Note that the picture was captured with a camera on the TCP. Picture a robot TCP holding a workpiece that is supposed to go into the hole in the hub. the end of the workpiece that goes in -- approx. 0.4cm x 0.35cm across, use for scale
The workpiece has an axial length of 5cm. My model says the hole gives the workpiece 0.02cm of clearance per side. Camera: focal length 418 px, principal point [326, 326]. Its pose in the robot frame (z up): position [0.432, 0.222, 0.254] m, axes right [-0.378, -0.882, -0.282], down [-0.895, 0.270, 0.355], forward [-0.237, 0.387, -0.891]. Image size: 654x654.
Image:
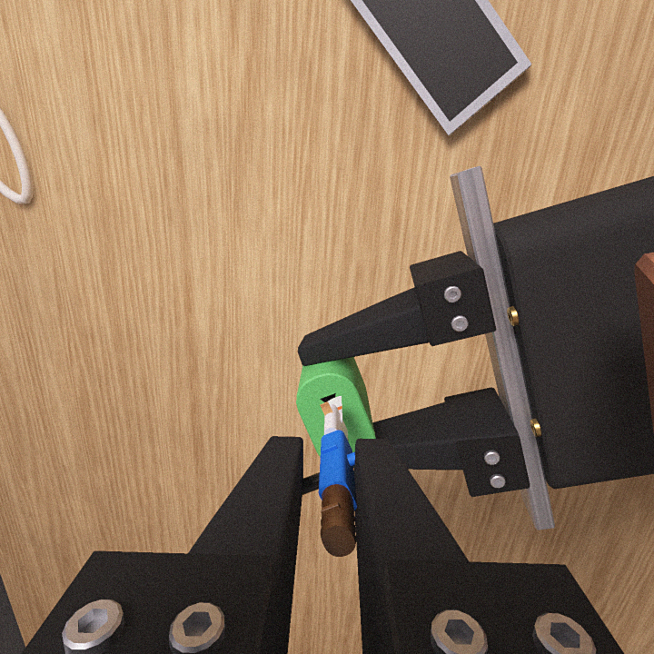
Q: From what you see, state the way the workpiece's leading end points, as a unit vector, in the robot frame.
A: [0.00, 0.29, -0.96]
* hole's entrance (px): [329, 400]
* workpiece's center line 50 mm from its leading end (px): [338, 540]
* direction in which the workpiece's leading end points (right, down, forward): [0.01, -0.26, 0.97]
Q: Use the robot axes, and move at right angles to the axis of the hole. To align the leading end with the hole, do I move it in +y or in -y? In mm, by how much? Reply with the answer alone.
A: +y, 3 mm
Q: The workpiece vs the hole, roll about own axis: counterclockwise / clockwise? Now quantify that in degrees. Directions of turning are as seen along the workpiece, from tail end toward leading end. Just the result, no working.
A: counterclockwise, 2.0 deg
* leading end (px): [336, 399]
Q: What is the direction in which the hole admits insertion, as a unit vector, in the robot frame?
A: [0.00, 0.29, -0.96]
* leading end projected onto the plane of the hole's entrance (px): [335, 389]
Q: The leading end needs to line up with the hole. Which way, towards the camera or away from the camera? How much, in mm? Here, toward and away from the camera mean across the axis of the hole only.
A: away, 3 mm
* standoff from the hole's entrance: 6 mm
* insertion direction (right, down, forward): [0.01, -0.26, 0.97]
